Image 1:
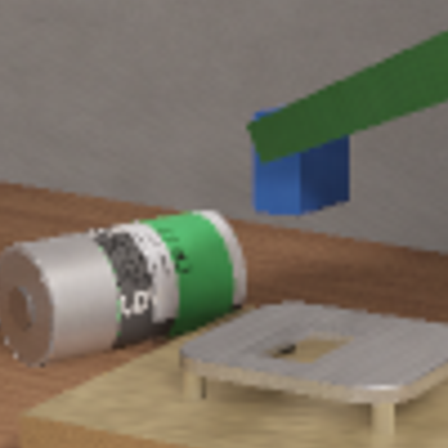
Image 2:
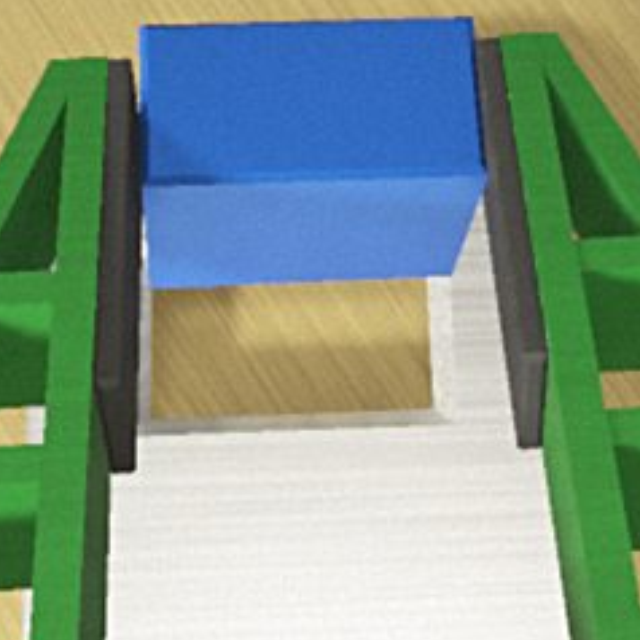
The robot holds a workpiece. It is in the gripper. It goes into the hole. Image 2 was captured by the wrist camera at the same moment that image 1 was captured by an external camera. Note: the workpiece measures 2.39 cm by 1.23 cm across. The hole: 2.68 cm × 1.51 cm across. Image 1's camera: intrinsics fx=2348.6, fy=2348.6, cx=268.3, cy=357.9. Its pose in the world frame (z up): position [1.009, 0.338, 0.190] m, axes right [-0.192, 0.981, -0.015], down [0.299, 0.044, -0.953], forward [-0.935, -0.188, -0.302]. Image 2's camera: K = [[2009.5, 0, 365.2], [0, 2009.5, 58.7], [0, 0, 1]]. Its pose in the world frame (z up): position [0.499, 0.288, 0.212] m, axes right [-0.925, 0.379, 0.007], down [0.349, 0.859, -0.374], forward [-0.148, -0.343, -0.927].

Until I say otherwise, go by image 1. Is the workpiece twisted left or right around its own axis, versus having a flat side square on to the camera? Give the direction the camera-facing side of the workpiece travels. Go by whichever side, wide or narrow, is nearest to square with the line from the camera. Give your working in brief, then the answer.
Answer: Across its leading end, its midline runs from (282, 205) to (323, 208)
Square to the camera, that would run from (278, 207) to (326, 207)
So it's rolled about 29° left
=> Left
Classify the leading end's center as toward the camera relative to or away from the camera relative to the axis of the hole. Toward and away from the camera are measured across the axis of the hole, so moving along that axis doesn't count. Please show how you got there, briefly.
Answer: Image 1: leading end at (302, 207), hole at (306, 340)
Image 2: leading end at (297, 211), hole at (290, 330)
Let g be the gap along the axis, d the offset away from image 1's camera, and s the offset to the right in image 1
s ≈ -0.6 mm
In image 1 it looks 31.1 mm out along the axis: 0.96 g + 0.29 d = 31.1
In image 2 it looks 1.7 mm across the axis (right is positive): 0.9 d + 0.43 s = 1.7
Solving: g = 31.7 mm, d = 2.2 mm
=> Away
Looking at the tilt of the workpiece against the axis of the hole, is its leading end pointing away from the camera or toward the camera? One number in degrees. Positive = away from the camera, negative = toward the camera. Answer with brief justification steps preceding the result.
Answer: If it were straight, the workpiece would be seen about 76° from end-on
It's seen about 81° from end-on
Its tail end leans 81 - 76 = 5° away from the camera, so its leading end points toward the camera
=> -5
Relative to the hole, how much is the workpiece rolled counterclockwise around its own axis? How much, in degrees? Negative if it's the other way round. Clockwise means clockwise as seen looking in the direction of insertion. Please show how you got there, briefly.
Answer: Across its leading end, its midline runs from (282, 205) to (323, 208)
Matched to the hole, that would run from (282, 205) to (323, 209)
So it's rolled about 1° counterclockwise
=> 1
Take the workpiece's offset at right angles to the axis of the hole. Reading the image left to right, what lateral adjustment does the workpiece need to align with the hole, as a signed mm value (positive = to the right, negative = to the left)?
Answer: +0.6 mm
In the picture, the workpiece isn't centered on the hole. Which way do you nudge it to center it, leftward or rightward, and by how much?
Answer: Rightward, 0.6 mm
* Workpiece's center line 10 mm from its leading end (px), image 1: (302, 164)
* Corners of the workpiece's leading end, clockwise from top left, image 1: (257, 213), (305, 198), (346, 201), (299, 216)
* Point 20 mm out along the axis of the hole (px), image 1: (306, 258)
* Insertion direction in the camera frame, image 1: [0.02, 0.95, 0.30]
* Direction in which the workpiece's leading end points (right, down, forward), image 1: [0.02, 0.97, 0.22]
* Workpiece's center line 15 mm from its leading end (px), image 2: (306, 141)
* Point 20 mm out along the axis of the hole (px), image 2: (283, 272)
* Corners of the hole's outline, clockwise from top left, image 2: (148, 258), (427, 249), (435, 404), (148, 415)
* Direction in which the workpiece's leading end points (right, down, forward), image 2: [-0.07, 0.41, 0.91]
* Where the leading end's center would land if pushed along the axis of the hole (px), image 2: (305, 313)
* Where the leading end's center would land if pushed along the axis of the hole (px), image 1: (304, 337)
